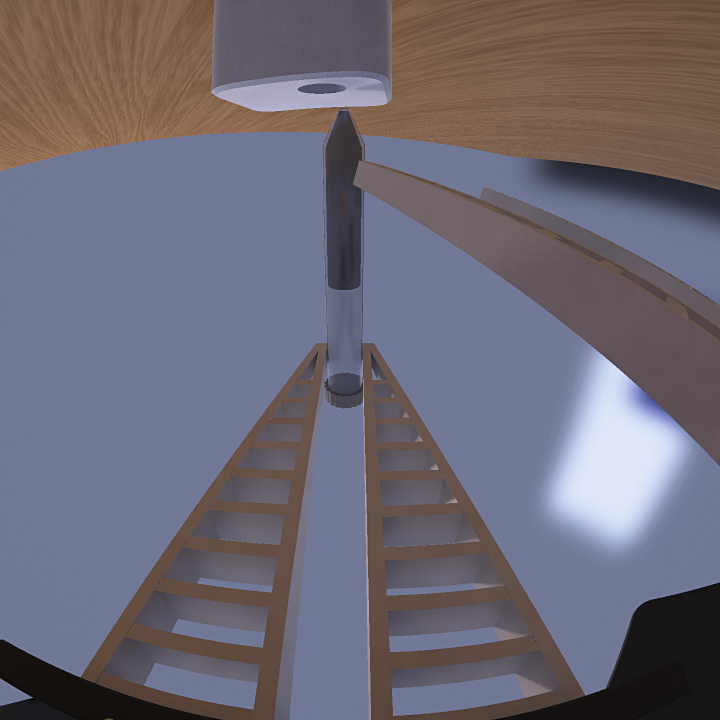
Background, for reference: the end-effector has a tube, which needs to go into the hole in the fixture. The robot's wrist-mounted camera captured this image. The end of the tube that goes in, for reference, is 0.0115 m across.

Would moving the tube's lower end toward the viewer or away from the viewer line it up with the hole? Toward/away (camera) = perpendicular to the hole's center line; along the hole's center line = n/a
Toward
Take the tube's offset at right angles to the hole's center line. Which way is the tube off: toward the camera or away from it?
Away from the camera, 2.7 mm.
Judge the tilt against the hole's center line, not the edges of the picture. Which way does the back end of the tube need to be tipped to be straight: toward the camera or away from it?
The back end needs to be tipped toward the camera.
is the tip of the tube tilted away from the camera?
no
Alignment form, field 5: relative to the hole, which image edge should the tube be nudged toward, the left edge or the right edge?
Left edge
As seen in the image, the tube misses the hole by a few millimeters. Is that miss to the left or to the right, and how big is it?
To the right, 5.6 mm
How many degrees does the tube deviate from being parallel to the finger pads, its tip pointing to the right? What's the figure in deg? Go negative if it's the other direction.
0
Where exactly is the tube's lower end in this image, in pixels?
(343, 108)
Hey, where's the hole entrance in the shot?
(322, 88)
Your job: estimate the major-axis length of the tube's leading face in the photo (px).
11 px
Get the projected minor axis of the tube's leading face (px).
1 px
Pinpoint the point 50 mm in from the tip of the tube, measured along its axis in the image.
(344, 280)
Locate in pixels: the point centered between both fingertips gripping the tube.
(345, 349)
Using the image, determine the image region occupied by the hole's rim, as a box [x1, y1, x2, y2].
[297, 83, 346, 93]
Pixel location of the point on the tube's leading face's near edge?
(343, 107)
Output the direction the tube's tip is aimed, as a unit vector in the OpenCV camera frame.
[0.01, -0.85, -0.53]
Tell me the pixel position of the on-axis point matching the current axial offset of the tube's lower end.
(322, 106)
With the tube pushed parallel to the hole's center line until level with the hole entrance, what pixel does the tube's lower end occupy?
(343, 90)
